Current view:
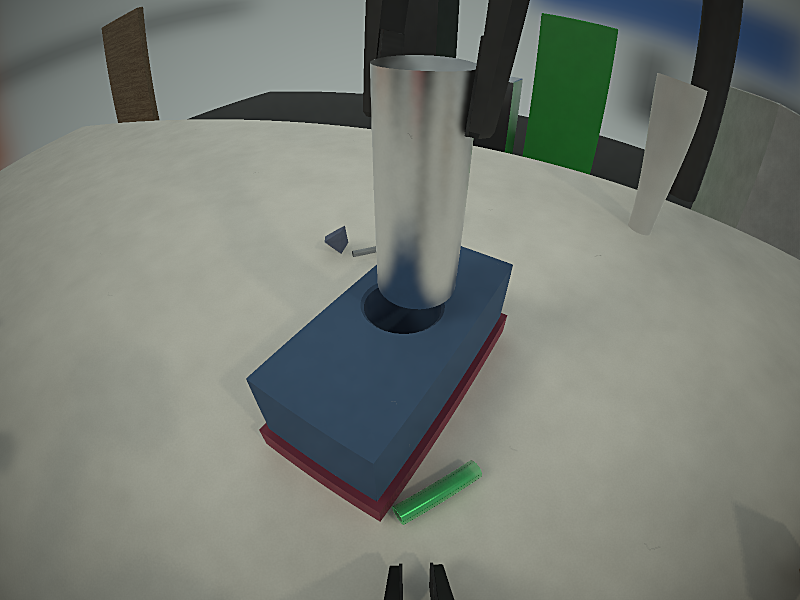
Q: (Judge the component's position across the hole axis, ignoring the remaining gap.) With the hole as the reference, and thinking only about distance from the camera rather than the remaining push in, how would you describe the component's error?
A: Further from the camera than the target
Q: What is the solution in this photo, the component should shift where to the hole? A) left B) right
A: A
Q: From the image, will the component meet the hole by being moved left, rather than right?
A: Yes
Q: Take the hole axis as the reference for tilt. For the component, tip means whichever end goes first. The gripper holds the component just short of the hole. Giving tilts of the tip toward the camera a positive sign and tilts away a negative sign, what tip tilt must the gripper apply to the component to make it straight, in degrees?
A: +4°
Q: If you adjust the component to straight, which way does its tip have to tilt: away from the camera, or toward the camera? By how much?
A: Toward the camera, 4 degrees
